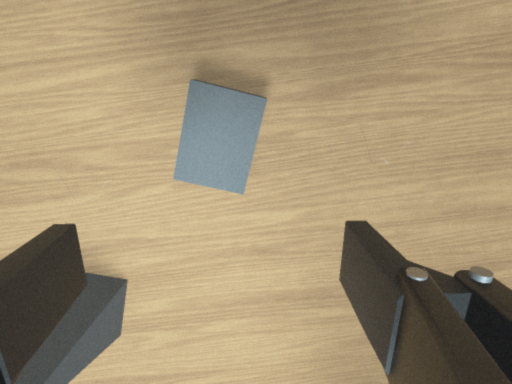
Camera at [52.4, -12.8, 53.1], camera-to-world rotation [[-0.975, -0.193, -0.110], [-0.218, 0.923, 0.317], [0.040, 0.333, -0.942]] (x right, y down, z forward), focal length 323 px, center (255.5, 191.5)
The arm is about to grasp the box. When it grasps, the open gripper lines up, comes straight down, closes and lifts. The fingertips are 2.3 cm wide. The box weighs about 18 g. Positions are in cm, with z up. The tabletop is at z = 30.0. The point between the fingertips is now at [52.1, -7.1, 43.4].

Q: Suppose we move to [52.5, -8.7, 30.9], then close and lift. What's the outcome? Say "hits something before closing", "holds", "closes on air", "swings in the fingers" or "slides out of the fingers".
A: holds

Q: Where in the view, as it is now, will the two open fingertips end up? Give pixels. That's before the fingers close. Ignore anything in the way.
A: [162, 138] and [291, 138]

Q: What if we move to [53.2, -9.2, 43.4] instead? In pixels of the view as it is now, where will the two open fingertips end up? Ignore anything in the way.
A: [50, 190] and [332, 188]

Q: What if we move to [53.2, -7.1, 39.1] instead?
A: [103, 202] and [294, 200]
